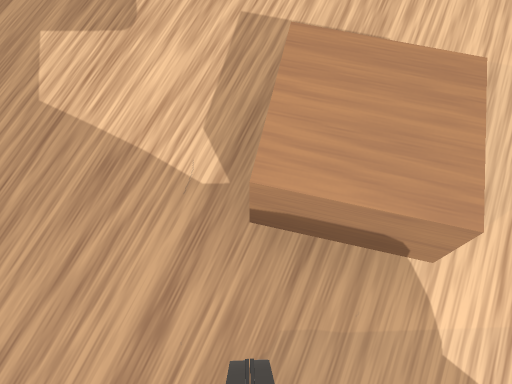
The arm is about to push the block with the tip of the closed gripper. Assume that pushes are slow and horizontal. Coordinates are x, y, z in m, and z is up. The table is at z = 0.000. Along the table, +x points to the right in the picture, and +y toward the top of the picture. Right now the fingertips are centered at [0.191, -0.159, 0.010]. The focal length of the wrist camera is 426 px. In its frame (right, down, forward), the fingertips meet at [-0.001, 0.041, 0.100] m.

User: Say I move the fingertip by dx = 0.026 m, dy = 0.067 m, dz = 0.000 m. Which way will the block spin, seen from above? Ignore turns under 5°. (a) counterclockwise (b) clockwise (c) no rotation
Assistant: b

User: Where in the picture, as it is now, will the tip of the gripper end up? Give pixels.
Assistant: [339, 124]

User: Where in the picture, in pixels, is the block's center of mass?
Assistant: [362, 143]
